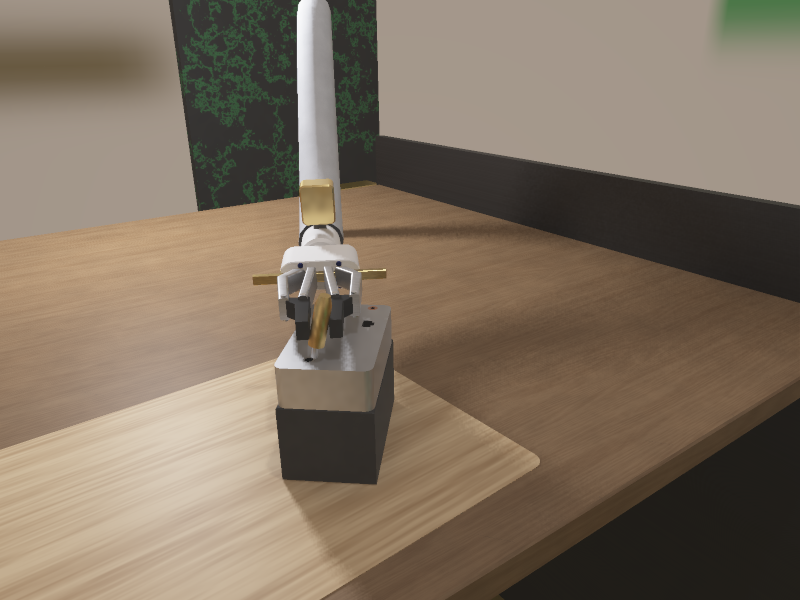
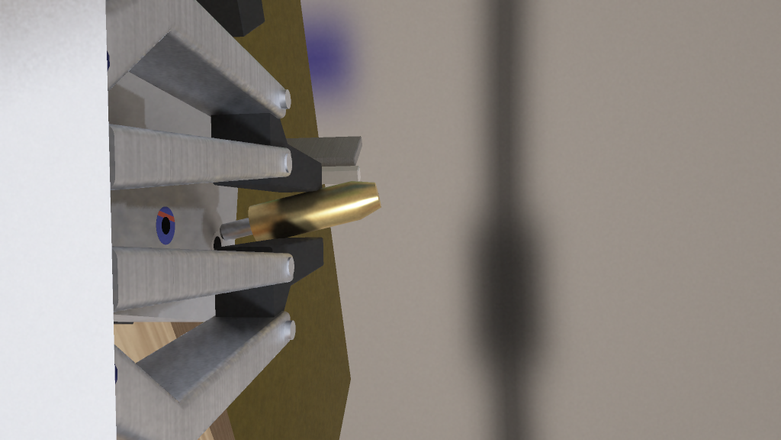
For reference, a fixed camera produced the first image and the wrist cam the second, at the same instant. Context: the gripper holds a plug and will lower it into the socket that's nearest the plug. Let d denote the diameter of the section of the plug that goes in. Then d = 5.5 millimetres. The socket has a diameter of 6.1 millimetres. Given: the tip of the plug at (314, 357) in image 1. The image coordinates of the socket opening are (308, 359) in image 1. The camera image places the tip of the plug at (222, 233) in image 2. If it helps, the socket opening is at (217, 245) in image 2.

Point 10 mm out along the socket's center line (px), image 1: (307, 347)
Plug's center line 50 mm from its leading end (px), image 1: (325, 296)
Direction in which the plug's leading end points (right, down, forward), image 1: [-0.21, 0.90, 0.39]
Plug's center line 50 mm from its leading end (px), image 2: (376, 195)
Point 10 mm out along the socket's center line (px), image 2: (248, 245)
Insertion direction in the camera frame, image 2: [-1.00, 0.02, 0.09]
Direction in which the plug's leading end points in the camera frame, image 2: [-0.97, 0.23, 0.04]
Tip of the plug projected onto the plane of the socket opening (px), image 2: (217, 233)
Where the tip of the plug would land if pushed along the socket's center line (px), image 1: (314, 359)
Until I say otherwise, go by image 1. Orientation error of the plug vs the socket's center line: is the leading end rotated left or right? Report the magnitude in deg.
Left, 12.4 degrees
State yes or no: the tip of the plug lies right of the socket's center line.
Yes
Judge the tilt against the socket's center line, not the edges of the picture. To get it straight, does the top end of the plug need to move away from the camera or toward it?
Away
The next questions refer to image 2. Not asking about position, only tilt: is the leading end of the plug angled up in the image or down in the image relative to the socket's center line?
Down
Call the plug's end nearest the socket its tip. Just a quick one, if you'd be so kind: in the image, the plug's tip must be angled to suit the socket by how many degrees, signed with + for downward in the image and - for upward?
-12.7°
